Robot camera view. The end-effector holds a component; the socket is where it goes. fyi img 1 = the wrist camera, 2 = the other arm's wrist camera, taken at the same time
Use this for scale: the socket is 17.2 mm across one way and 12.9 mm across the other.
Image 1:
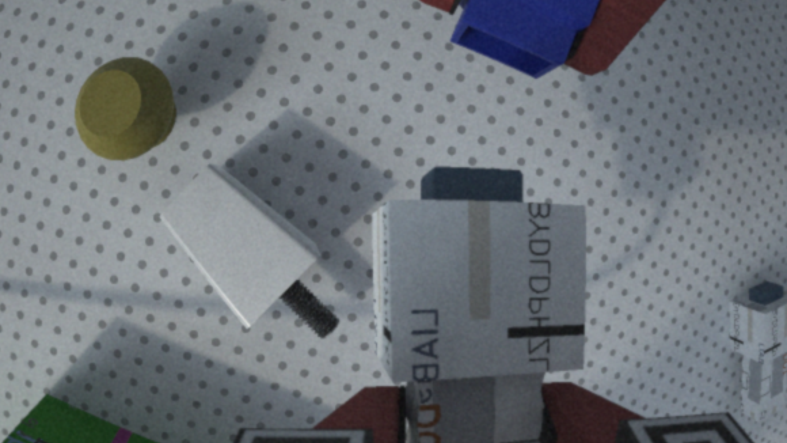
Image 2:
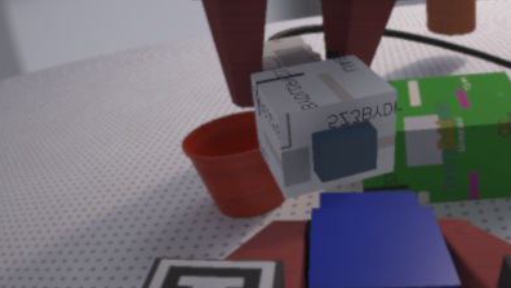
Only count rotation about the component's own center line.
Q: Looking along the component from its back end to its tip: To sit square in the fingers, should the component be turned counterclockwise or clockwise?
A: counterclockwise

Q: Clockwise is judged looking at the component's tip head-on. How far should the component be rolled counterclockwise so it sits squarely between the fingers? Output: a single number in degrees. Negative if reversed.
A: -10
